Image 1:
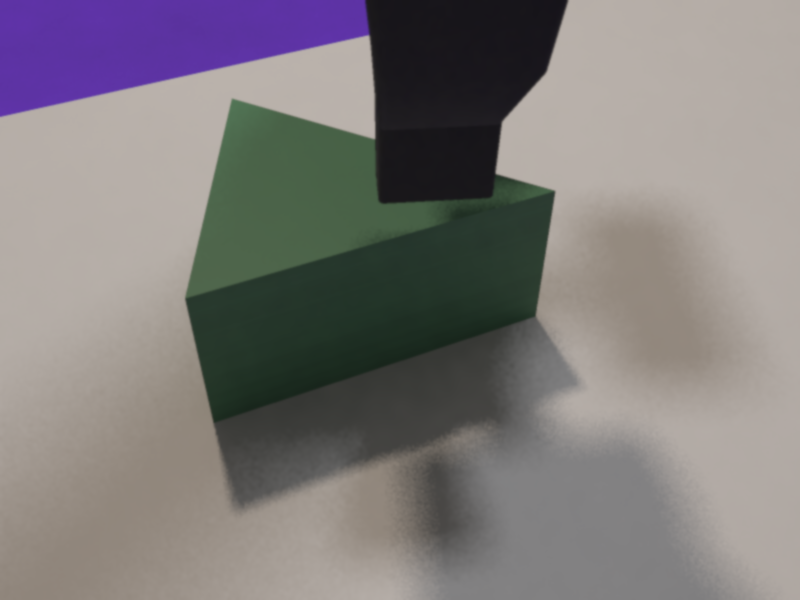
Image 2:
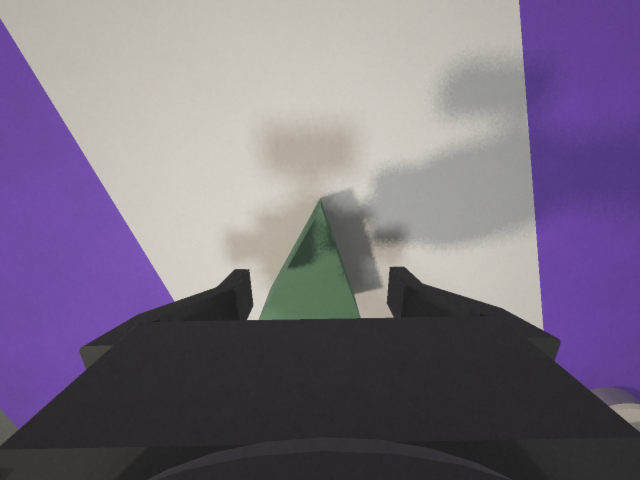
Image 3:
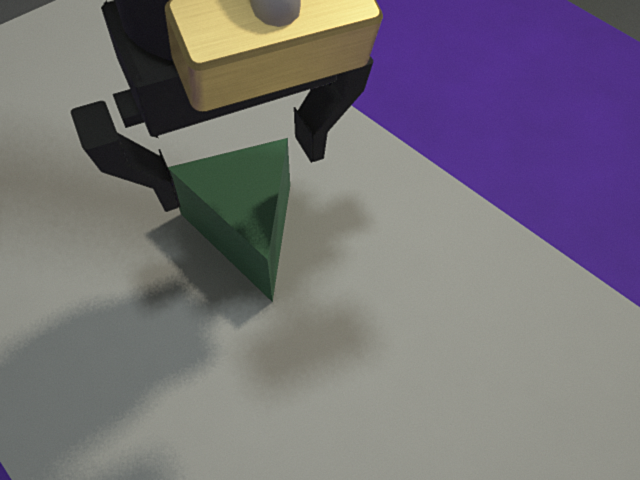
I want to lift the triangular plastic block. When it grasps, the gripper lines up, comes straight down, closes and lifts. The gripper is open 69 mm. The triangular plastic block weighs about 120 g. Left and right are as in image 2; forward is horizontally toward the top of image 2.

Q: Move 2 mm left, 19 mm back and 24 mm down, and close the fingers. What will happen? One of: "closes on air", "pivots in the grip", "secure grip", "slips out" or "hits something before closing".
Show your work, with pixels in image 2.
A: Open fingertips: (260, 295) and (370, 294)
Their height above the table: 53 mm
Way in: clear.
Between the pads: nothing. They close 10 mm short of it.
Answer: closes on air

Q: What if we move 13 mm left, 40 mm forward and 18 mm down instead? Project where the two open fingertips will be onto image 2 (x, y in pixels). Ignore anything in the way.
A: (228, 202) and (359, 200)

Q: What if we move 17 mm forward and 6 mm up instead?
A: (244, 261) and (393, 259)
